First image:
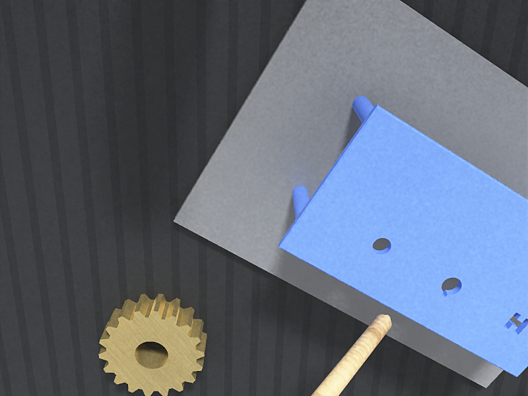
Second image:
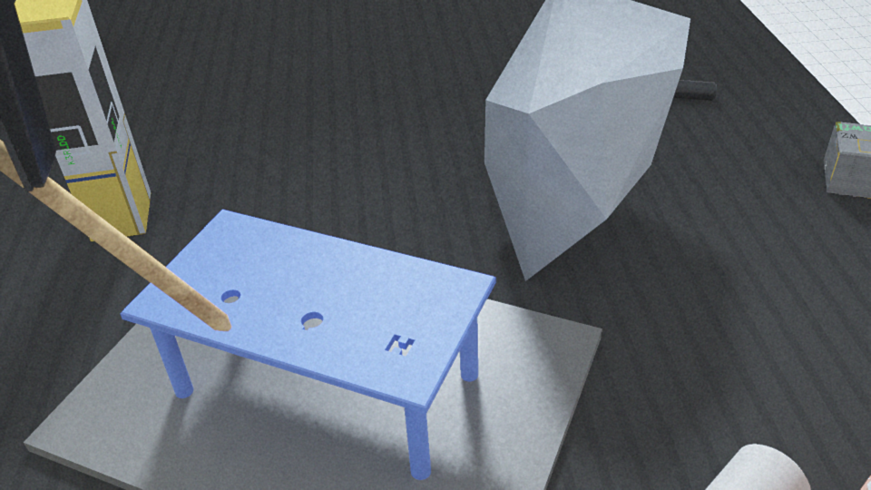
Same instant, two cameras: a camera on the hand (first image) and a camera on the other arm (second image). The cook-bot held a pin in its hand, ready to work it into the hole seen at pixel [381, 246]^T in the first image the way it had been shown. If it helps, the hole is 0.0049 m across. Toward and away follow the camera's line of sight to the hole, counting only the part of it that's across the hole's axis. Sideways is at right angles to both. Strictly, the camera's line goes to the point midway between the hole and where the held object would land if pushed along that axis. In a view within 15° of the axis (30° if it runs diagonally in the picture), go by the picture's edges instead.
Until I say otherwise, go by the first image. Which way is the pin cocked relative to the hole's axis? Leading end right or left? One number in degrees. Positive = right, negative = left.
29
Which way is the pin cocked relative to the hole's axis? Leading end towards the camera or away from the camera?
away
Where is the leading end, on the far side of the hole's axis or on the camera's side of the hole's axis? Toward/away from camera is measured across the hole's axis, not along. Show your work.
The first image: leading end at [387, 317], hole at [381, 246]
The second image: leading end at [229, 328], hole at [230, 296]
Let g be the gap along the axis, d the offset away from the first image's camera, and s the offset to the right in the first image
s ≈ -5.2 mm
In the first image it looks 17.8 mm out along the axis: 0.5 g + 0.87 d + 0.03 s = 17.8
In the second image it looks -6.9 mm out along the axis: 0.75 g - 0.65 d + 0.11 s = -6.9
Solving: g = 6.3 mm, d = 17.0 mm
=> far side
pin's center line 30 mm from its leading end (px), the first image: [337, 379]
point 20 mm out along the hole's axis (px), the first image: [398, 286]
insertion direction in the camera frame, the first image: [0.00, -0.39, 0.92]
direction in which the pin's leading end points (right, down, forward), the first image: [0.54, -0.29, 0.79]
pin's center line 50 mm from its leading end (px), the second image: [44, 188]
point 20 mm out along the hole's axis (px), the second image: [213, 234]
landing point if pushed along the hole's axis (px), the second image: [234, 347]
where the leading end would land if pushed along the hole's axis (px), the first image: [382, 304]
